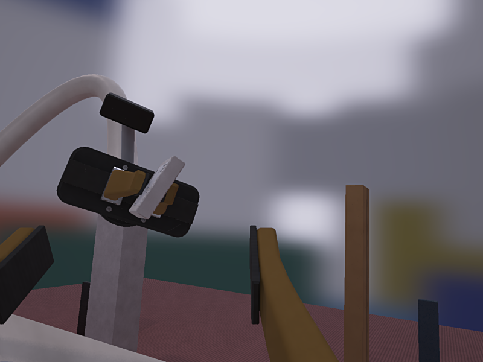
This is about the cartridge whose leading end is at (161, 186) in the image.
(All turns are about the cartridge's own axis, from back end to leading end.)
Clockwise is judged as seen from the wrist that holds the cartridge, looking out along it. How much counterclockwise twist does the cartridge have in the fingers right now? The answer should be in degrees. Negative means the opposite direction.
14
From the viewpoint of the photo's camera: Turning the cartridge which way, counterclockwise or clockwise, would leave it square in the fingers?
Counterclockwise
